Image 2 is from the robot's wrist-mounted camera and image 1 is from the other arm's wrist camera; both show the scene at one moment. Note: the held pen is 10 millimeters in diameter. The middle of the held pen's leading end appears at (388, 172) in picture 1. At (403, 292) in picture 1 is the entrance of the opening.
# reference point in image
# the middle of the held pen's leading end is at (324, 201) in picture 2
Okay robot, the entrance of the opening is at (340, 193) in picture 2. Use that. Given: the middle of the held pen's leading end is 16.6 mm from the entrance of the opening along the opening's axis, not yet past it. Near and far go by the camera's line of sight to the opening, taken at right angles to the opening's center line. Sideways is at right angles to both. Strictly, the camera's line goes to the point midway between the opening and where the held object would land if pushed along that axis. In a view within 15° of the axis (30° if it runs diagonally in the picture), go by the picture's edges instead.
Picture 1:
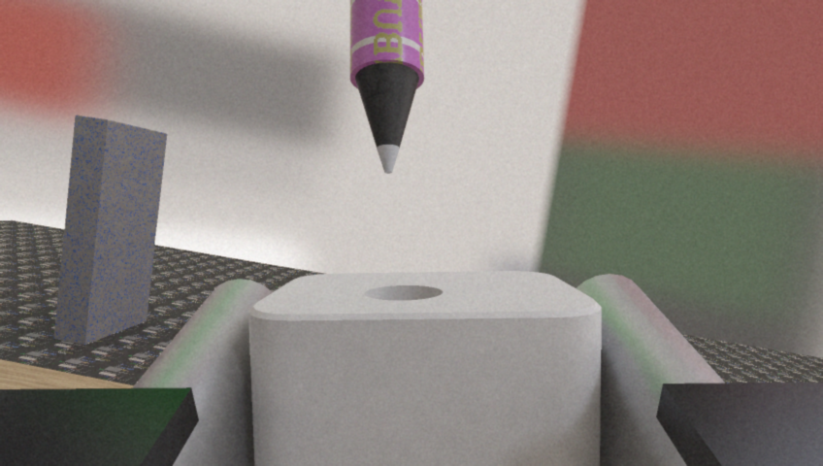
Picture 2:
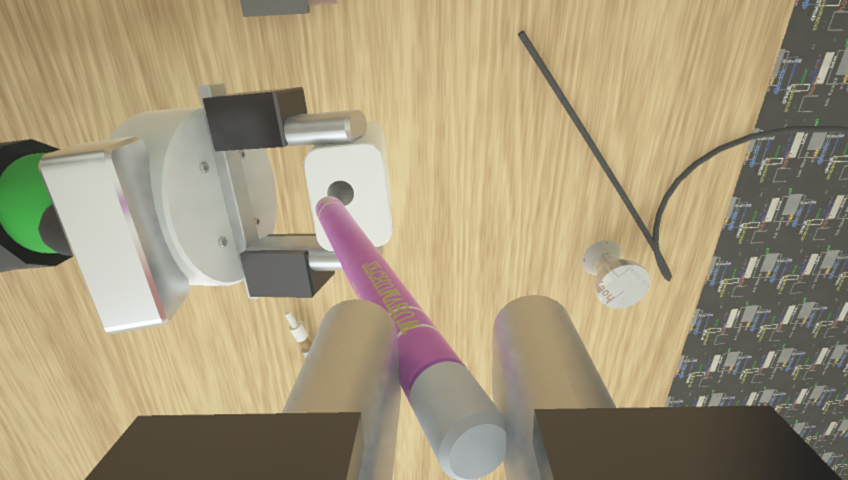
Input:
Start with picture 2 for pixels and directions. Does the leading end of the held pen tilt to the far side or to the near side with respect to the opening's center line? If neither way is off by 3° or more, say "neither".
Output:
Far side
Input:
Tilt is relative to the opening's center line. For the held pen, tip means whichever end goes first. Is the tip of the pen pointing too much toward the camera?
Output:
No
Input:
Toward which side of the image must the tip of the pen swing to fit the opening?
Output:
Right
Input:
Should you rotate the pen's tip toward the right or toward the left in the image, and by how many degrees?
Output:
Toward the right, 12.2°
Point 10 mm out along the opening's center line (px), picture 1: (402, 221)
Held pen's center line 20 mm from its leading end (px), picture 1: (386, 32)
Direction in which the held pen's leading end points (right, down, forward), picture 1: [0.02, 0.98, -0.18]
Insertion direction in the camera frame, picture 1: [0.02, 1.00, 0.07]
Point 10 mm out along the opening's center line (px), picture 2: (338, 199)
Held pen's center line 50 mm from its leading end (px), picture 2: (348, 239)
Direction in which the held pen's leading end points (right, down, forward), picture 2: [-0.32, -0.29, 0.90]
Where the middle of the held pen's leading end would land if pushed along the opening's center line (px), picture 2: (329, 191)
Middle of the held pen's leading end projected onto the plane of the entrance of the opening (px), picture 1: (391, 299)
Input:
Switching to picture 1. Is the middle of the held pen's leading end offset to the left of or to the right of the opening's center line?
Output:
Left
